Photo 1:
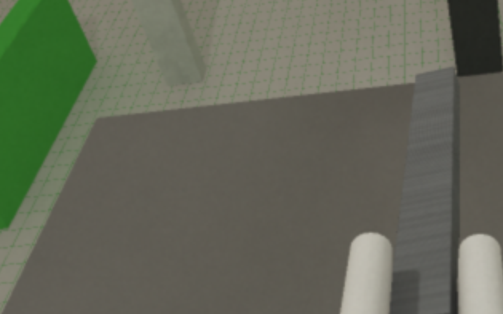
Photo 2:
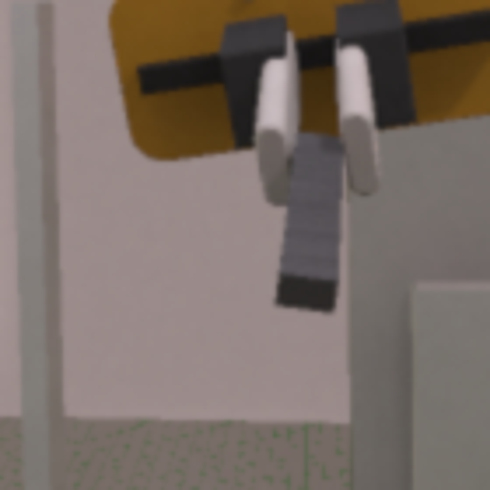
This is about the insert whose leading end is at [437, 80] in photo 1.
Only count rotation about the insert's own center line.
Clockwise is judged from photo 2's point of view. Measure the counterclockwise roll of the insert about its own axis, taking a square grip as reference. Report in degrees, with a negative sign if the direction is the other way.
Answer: -16

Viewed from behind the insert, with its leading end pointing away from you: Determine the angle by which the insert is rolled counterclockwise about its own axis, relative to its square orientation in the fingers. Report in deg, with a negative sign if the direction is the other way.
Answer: 16

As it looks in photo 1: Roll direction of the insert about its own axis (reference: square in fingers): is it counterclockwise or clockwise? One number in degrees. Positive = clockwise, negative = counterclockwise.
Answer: -16

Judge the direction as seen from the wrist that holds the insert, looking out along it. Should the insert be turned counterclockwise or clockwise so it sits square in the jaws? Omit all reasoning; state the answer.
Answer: Clockwise
